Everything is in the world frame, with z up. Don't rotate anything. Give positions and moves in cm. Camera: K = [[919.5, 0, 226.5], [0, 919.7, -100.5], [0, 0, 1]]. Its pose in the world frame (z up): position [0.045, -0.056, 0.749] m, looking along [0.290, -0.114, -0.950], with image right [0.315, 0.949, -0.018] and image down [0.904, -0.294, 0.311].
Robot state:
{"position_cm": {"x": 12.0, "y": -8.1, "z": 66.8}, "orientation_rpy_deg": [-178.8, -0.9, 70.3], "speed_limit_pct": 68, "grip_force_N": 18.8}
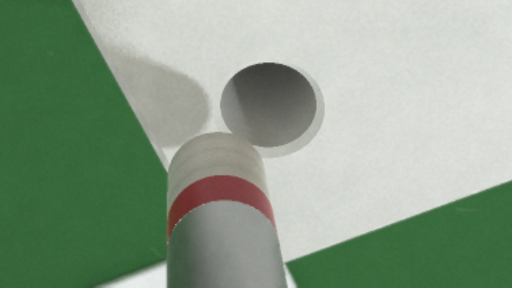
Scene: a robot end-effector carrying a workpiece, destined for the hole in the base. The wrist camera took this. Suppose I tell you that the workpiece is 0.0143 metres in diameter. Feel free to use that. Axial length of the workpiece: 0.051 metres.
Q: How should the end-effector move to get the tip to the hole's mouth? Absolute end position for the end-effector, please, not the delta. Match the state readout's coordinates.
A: {"x": 12.0, "y": -7.3, "z": 65.3}
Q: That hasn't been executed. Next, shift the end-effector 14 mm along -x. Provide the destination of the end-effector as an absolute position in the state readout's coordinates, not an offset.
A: {"x": 10.6, "y": -8.1, "z": 66.8}
